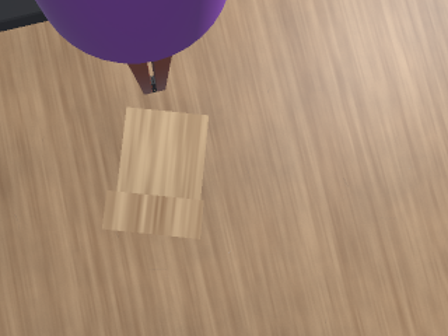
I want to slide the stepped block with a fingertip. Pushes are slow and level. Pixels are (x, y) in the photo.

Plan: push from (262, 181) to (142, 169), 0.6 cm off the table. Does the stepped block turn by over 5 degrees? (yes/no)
yes
